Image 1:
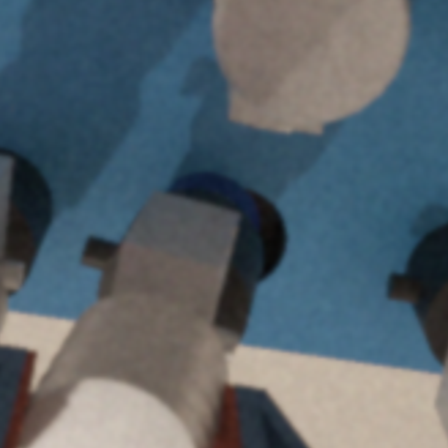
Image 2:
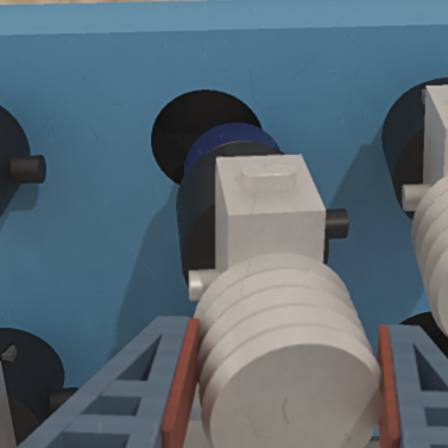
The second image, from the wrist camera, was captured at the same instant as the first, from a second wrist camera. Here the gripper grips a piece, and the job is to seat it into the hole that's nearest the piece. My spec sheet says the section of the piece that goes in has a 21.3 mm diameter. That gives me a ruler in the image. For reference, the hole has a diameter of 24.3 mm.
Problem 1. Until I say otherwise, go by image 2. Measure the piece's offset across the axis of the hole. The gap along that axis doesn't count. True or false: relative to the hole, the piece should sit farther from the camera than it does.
False
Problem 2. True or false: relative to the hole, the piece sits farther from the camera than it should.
True
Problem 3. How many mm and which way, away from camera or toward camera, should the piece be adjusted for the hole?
3.9 mm toward the camera.
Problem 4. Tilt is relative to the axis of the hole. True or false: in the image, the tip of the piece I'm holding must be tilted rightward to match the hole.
True
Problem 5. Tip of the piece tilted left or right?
Left
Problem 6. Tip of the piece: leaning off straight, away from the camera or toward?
Away
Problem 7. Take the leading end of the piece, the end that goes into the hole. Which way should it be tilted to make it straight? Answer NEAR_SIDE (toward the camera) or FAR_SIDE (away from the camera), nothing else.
NEAR_SIDE
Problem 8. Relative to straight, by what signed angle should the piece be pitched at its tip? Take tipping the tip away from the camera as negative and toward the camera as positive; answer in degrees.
+2.0°
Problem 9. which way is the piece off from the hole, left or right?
right
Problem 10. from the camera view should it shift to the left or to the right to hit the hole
to the left
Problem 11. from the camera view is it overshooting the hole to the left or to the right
to the right
